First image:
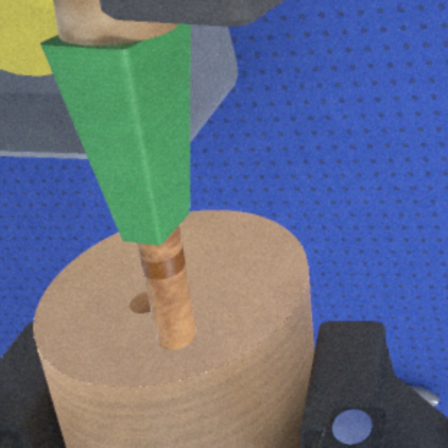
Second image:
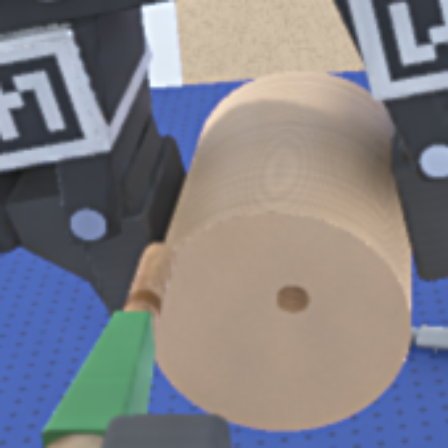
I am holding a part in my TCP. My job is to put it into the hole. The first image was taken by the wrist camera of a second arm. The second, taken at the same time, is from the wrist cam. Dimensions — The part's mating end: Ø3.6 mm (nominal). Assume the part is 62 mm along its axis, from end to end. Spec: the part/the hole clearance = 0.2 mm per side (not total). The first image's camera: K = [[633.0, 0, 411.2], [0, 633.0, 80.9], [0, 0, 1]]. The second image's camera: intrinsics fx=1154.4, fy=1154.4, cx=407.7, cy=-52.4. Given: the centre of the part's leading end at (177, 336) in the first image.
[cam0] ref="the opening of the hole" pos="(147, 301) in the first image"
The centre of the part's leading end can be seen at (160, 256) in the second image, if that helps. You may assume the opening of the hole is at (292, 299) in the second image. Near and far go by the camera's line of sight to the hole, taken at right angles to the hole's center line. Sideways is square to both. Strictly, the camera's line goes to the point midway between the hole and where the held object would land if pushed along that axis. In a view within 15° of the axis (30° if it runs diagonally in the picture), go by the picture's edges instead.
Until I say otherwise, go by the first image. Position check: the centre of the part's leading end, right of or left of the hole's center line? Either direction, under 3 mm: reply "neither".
neither
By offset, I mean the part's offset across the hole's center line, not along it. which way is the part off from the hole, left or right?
right
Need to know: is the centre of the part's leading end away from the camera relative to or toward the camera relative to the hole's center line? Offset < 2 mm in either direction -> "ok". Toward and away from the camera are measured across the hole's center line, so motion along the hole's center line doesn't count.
toward
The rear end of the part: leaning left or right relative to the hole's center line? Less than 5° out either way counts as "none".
none
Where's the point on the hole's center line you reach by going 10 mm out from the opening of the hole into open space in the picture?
(133, 233)
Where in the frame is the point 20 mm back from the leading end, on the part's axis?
(142, 147)
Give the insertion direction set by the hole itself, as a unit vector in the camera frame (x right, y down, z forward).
[0.00, 0.93, 0.38]
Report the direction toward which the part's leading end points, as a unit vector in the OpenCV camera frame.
[0.00, 0.93, 0.38]
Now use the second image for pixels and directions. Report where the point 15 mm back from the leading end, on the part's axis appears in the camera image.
(129, 350)
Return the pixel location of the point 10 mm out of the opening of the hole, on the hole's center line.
(284, 356)
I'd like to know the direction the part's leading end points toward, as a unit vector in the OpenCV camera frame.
[0.00, -0.35, 0.93]
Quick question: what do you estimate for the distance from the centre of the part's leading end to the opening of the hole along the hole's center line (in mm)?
9
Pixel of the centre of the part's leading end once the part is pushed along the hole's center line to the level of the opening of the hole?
(176, 208)
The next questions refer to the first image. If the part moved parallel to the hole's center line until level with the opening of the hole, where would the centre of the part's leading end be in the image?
(190, 408)
